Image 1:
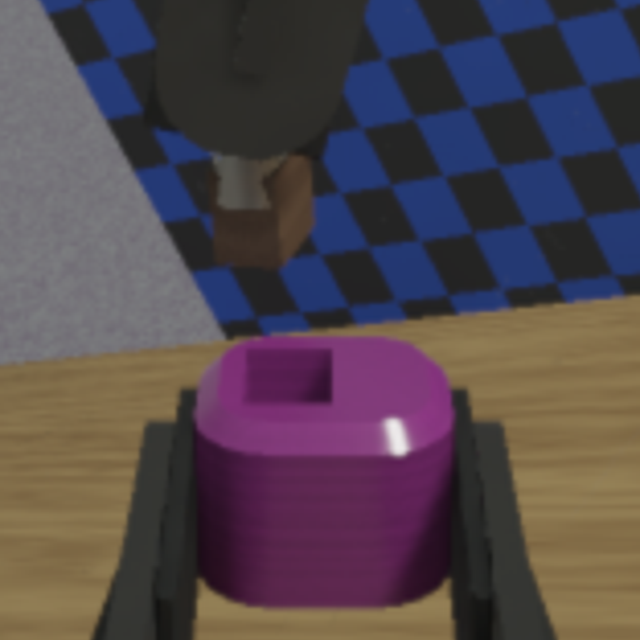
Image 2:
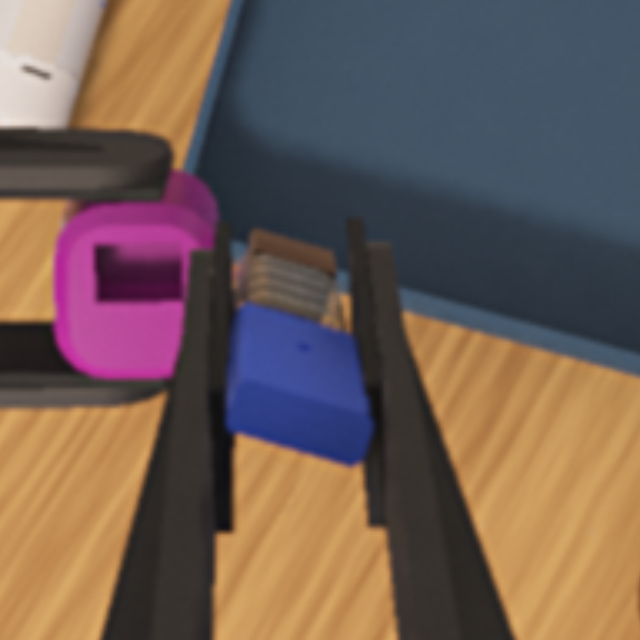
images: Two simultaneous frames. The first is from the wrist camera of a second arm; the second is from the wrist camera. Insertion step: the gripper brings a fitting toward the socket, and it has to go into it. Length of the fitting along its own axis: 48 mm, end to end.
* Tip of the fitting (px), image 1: (266, 246)
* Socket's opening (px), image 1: (288, 375)
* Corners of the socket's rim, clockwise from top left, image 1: (246, 348), (331, 348), (332, 404), (242, 404)
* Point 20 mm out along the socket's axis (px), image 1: (287, 155)
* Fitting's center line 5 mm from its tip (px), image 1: (261, 196)
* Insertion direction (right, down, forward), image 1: [0.00, 0.97, 0.25]
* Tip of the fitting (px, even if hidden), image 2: (285, 265)
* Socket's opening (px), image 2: (138, 273)
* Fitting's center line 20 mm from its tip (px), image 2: (290, 320)
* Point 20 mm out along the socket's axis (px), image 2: (131, 341)
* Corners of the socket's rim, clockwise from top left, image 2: (93, 243), (182, 241), (183, 302), (94, 304)
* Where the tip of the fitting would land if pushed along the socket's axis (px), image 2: (283, 251)
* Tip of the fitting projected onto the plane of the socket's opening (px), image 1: (266, 291)

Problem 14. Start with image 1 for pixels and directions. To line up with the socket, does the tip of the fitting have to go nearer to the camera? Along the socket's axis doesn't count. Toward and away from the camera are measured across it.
Yes

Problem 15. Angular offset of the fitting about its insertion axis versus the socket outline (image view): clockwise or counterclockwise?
clockwise

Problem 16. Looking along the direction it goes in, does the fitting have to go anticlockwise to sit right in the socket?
Yes

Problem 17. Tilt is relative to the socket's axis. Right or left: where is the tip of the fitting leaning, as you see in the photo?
right

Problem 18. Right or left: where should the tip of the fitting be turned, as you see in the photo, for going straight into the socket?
left

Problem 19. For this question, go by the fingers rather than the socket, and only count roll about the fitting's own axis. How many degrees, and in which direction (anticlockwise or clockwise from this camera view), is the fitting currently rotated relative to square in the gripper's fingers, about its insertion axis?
19°, clockwise

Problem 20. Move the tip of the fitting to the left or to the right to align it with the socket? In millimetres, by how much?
Right, 1.9 mm

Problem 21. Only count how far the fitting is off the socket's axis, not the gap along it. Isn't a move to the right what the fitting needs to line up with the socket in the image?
Yes

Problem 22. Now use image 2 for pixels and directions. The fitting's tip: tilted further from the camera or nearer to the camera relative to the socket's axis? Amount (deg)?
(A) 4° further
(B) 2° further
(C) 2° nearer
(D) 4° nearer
A

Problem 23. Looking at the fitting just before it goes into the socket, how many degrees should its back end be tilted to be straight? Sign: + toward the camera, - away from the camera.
-4°

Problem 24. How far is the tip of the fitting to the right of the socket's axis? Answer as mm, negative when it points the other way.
17.3
